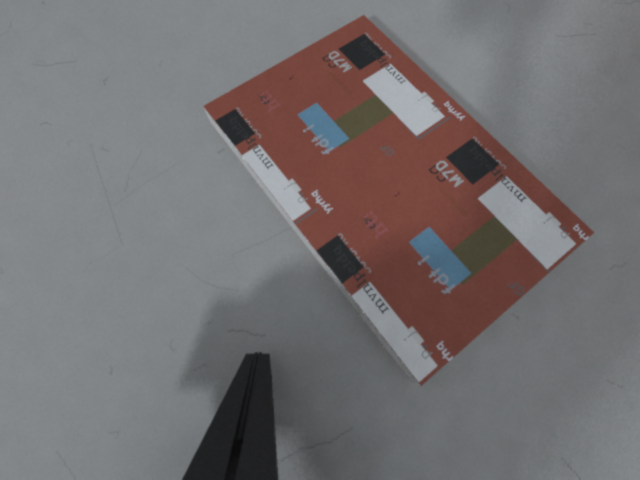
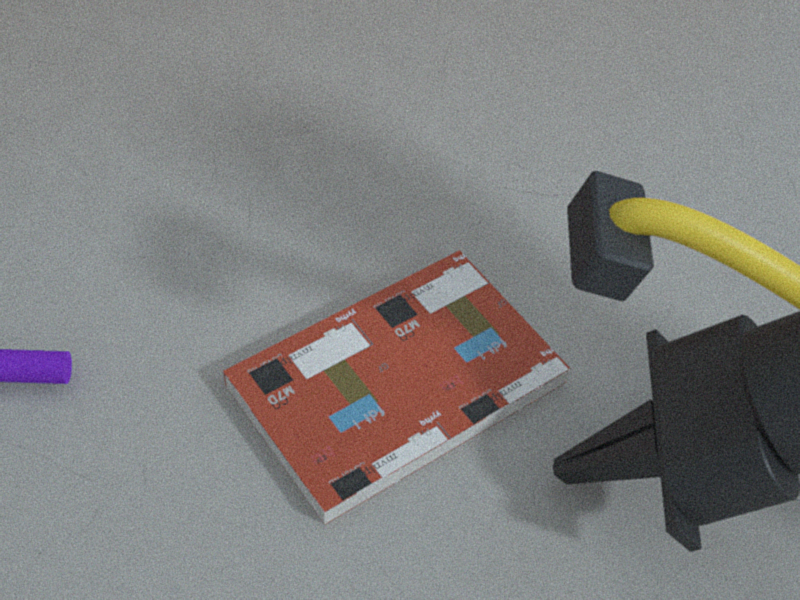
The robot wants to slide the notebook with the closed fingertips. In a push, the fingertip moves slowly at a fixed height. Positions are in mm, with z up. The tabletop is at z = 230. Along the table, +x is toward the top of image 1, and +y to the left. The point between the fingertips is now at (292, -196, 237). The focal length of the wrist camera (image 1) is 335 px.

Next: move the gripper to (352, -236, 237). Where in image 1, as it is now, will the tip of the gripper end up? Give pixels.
(363, 208)

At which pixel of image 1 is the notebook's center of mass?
(384, 172)

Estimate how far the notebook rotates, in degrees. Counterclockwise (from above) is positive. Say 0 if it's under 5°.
0
